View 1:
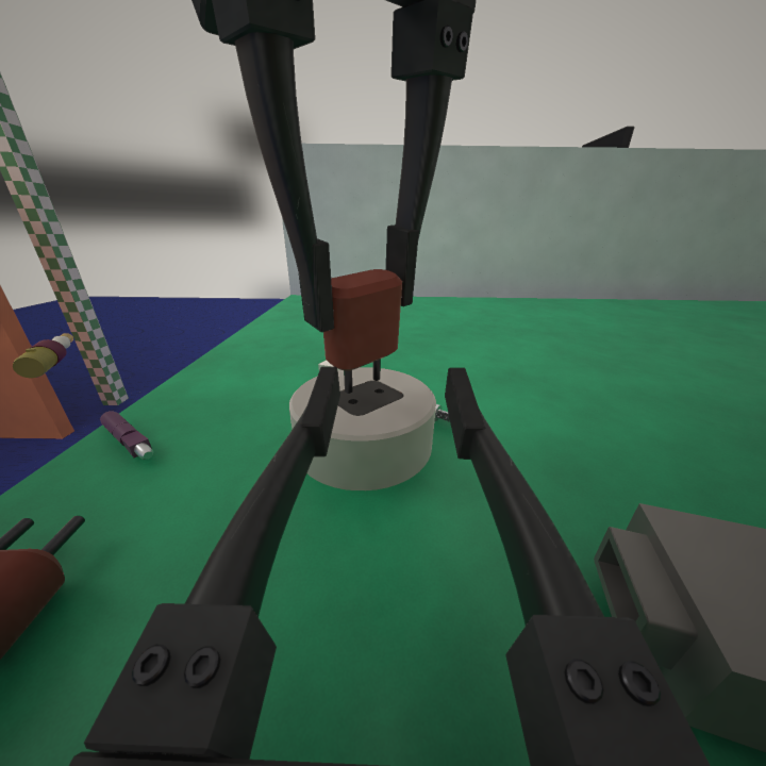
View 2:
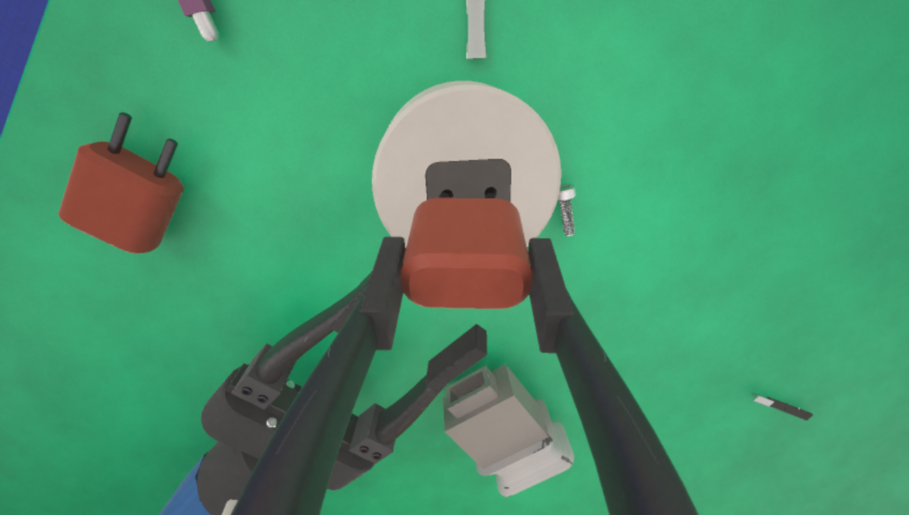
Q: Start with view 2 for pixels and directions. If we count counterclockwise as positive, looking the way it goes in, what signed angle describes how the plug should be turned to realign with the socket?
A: 2°
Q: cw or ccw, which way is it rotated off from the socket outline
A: cw
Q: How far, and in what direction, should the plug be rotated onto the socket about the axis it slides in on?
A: 2 degrees counterclockwise
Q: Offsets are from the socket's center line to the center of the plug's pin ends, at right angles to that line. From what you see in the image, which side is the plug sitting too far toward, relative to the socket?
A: The left
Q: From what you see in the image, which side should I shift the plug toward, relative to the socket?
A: The right
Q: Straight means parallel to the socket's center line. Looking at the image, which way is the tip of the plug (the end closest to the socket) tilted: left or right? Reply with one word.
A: right
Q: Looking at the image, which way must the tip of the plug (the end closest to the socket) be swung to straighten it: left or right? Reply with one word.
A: left
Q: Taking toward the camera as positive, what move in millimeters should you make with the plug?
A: -1.4 mm
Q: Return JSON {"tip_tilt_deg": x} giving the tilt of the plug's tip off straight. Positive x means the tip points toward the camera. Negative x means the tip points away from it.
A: {"tip_tilt_deg": 7}
